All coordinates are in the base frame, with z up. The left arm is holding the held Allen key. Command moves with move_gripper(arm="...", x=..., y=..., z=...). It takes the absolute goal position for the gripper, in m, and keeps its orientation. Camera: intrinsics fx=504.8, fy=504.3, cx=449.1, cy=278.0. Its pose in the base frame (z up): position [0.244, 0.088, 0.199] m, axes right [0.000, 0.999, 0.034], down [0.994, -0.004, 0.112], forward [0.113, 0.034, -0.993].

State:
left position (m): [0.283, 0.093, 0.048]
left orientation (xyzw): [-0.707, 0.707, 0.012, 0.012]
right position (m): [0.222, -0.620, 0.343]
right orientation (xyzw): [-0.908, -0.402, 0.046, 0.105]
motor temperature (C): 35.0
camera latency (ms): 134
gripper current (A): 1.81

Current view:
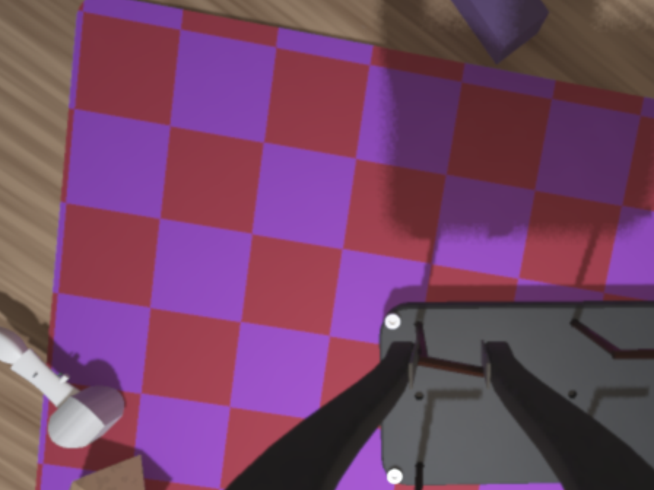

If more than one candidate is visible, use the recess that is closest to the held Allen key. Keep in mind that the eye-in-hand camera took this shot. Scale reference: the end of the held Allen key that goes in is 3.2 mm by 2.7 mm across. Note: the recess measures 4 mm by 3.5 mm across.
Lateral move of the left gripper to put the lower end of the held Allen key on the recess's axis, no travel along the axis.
move_gripper(arm="left", x=0.283, y=0.093, z=0.048)

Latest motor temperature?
35.0 C
